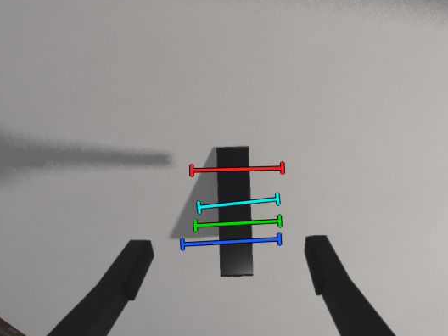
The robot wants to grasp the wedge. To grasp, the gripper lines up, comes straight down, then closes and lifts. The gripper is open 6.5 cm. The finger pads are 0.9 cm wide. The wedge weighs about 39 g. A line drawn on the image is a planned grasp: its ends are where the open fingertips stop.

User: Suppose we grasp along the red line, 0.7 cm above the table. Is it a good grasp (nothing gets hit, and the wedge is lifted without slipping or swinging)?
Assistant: Yes.
